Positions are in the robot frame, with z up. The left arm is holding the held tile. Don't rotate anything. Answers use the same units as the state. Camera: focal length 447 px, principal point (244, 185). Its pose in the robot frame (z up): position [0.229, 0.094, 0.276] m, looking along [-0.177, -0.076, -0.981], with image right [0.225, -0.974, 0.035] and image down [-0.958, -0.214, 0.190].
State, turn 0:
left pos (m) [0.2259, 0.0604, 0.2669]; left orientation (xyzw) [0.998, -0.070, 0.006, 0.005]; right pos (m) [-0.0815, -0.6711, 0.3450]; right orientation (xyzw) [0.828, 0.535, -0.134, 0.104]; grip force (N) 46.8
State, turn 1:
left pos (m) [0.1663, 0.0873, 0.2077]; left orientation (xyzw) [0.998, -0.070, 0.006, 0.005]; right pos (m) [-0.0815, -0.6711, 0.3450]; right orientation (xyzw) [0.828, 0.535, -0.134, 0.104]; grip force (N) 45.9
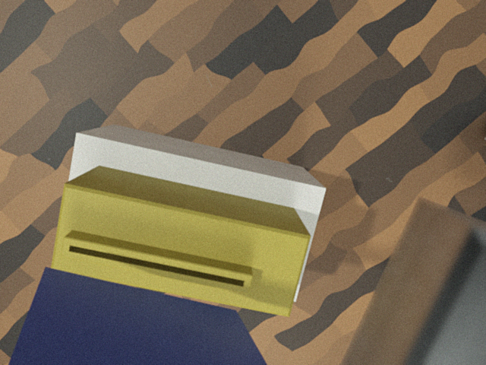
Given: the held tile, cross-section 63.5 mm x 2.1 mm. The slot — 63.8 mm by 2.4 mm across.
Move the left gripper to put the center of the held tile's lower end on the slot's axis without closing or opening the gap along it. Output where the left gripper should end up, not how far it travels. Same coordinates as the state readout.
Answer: [0.1689, 0.0868, 0.2077]
